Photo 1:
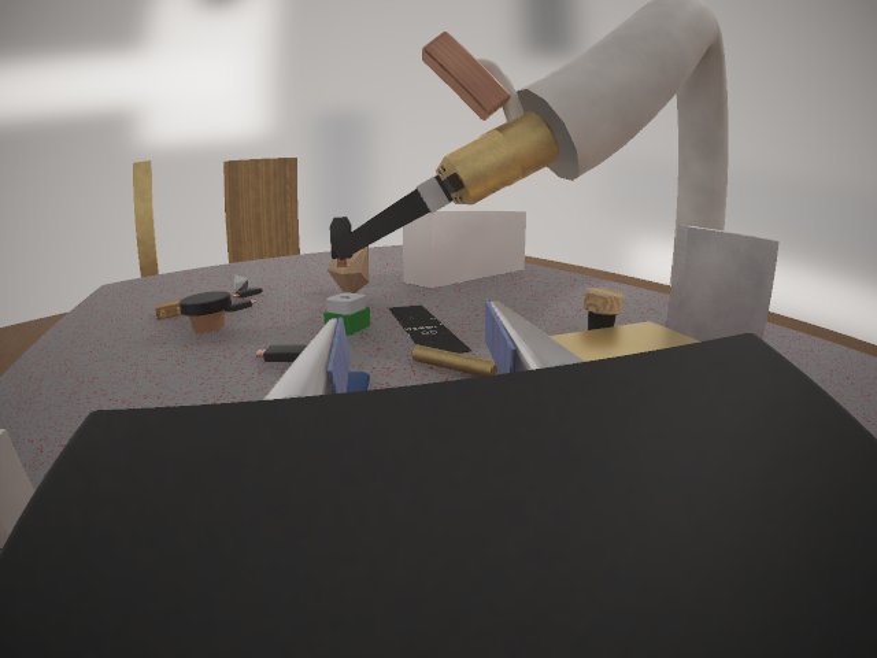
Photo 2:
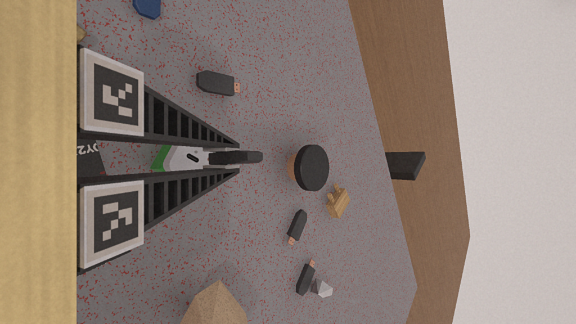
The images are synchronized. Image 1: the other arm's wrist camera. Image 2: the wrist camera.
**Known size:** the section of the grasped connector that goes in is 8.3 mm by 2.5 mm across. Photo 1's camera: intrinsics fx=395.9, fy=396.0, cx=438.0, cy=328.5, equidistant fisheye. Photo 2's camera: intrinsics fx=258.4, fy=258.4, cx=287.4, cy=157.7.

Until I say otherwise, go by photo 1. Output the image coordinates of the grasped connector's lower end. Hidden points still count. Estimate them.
(342, 267)
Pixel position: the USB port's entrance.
(345, 297)
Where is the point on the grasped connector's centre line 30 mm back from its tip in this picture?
(340, 226)
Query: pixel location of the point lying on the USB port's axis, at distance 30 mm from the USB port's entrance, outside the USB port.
(343, 257)
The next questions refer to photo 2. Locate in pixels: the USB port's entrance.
(192, 158)
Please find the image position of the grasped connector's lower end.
(213, 159)
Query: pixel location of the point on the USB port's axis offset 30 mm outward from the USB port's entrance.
(218, 158)
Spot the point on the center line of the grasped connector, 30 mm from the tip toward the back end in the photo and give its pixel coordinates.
(246, 157)
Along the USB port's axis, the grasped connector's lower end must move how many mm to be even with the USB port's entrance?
22.8 mm
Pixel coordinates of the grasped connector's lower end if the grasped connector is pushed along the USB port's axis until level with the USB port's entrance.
(194, 159)
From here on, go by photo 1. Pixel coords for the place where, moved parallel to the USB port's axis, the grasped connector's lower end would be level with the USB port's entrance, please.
(344, 297)
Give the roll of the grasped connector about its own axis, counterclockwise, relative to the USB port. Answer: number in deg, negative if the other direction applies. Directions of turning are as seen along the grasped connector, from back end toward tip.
27.7
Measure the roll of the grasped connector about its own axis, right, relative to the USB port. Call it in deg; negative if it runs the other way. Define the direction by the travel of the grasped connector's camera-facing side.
27.7
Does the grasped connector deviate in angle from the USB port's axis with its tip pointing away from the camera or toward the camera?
away
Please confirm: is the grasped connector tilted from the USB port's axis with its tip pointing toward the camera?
no
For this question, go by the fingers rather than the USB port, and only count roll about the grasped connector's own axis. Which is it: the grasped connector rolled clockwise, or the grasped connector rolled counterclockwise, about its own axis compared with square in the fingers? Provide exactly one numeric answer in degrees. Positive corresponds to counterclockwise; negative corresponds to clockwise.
0.0
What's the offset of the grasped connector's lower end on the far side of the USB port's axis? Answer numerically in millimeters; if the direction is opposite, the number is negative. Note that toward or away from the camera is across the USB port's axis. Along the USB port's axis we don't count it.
0.9
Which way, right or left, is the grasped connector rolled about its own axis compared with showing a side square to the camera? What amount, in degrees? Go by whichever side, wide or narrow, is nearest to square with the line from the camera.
Can't tell exactly from this view: probably between 28.0 degrees left and 29.0 degrees right. I'd look again from closer, or from another side.
